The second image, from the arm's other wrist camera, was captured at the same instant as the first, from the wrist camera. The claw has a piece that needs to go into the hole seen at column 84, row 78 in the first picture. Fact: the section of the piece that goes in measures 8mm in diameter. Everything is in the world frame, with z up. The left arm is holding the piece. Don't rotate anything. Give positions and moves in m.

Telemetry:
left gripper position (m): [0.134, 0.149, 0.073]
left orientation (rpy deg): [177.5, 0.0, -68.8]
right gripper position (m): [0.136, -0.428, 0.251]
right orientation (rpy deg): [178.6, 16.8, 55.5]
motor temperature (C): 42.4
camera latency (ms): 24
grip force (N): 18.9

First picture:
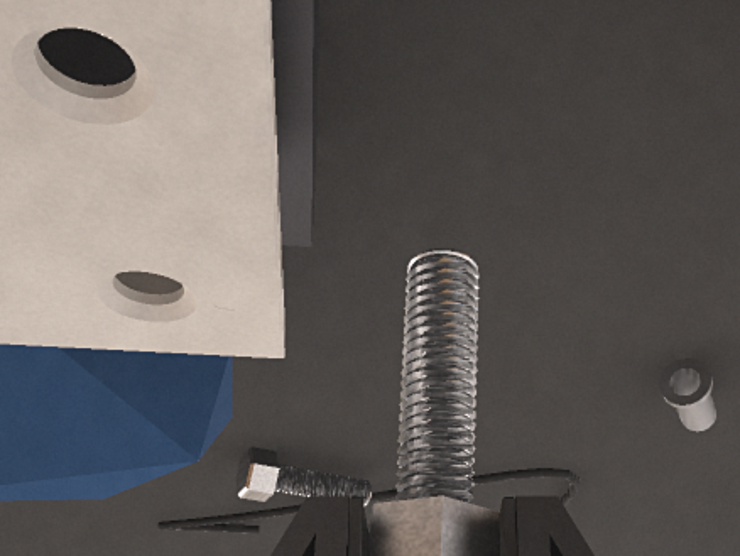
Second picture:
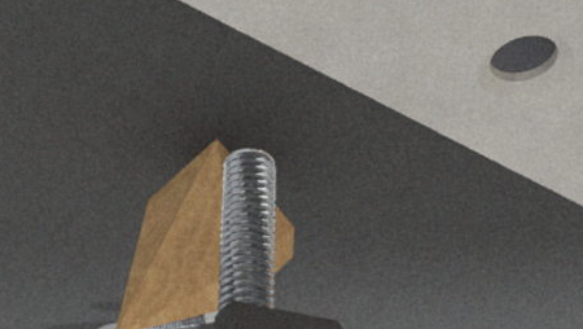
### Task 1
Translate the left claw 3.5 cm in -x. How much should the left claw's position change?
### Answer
[-0.035, 0.000, 0.000]
